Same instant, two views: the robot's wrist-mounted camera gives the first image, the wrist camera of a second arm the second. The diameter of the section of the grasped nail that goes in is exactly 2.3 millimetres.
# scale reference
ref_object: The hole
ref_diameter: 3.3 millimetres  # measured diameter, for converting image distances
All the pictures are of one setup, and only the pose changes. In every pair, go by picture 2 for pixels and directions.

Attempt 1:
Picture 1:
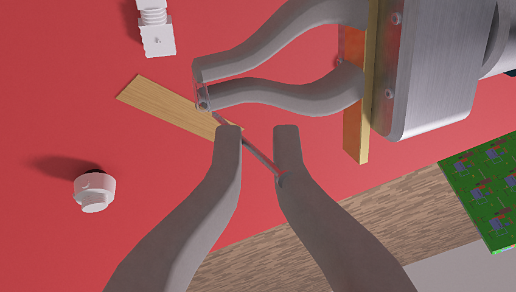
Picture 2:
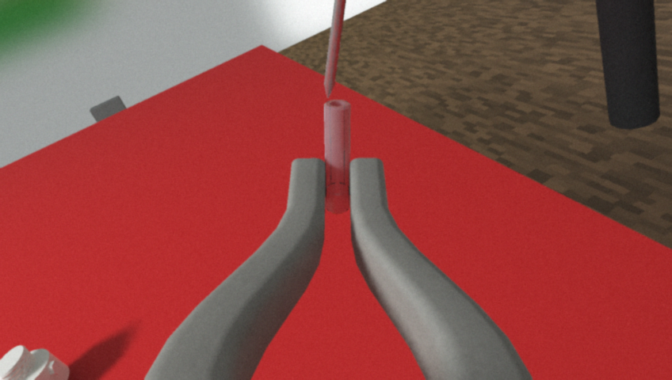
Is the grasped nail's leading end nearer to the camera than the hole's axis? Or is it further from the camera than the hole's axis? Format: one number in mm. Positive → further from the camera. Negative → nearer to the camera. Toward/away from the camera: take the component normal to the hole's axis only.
-2.9

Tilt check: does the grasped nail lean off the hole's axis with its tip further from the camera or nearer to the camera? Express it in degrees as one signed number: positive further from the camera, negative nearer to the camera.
15
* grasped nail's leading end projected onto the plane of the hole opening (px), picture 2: (327, 108)
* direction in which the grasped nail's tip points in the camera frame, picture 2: [-0.12, 0.70, 0.71]

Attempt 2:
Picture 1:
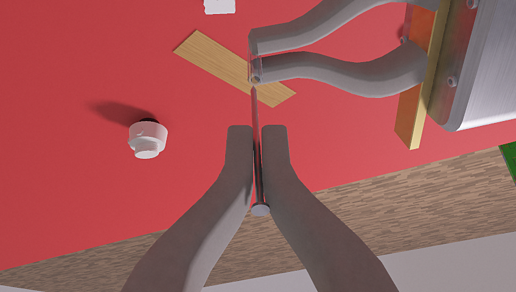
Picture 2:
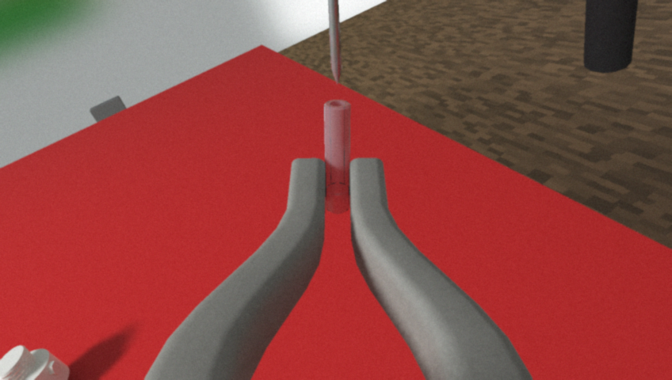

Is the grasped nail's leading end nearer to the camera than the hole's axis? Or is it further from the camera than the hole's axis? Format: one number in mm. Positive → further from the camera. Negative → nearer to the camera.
0.9

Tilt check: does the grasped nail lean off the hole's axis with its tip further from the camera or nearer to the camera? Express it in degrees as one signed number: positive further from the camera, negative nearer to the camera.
0
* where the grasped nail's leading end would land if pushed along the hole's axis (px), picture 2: (337, 102)
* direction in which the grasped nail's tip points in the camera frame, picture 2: [0.05, 0.86, 0.51]
